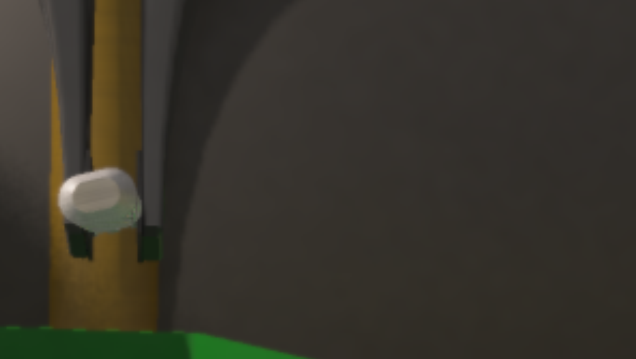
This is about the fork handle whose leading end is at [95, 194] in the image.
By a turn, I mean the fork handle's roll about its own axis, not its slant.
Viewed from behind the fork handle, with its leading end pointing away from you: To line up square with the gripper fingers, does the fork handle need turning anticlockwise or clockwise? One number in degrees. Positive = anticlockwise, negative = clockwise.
14
